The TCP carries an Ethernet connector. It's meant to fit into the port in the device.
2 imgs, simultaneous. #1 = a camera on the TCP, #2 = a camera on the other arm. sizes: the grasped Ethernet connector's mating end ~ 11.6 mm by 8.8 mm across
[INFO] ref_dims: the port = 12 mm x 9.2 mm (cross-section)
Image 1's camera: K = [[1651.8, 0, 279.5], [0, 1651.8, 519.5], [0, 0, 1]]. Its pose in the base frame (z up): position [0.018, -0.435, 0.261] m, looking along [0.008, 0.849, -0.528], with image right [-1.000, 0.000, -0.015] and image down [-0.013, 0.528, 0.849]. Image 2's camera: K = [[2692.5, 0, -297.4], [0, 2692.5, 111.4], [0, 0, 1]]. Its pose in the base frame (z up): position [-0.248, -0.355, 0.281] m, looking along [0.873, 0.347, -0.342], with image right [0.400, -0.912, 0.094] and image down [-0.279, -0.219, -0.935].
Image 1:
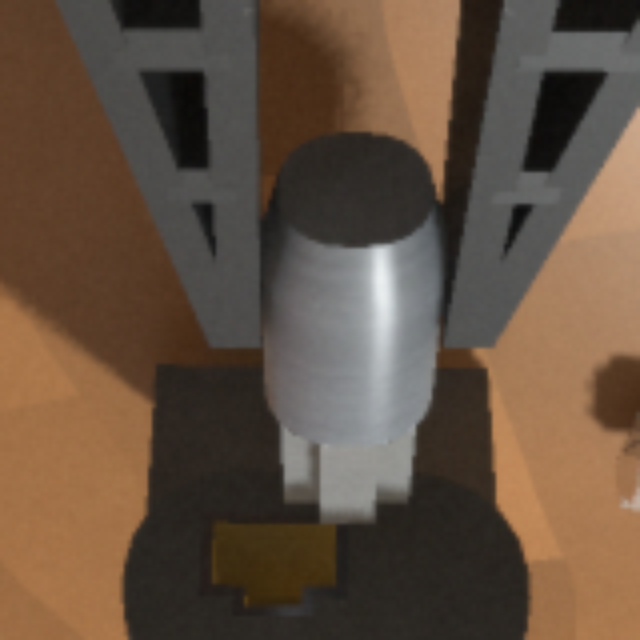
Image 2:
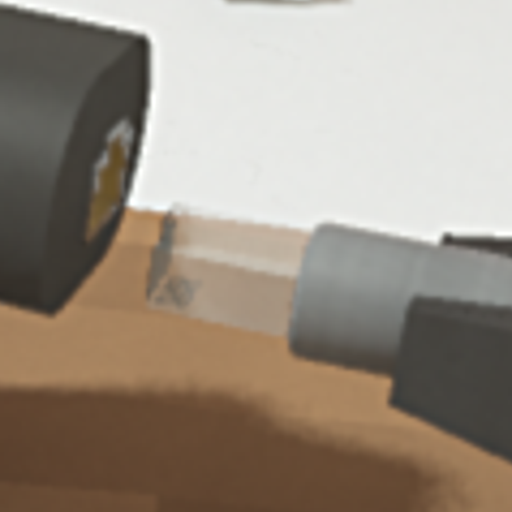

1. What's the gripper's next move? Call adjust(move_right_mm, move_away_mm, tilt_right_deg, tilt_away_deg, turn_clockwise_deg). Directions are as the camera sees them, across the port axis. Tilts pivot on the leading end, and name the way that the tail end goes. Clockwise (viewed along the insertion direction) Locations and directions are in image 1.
adjust(-6.6, -4.2, 1, 2, 1)
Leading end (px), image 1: (345, 473)
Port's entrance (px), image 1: (274, 554)
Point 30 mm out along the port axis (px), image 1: (273, 367)
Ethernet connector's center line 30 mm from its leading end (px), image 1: (352, 273)
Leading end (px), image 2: (161, 258)
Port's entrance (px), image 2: (108, 185)
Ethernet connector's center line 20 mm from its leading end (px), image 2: (353, 298)
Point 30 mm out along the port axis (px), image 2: (388, 251)
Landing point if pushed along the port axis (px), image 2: (86, 240)
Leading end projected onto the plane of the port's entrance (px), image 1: (342, 519)
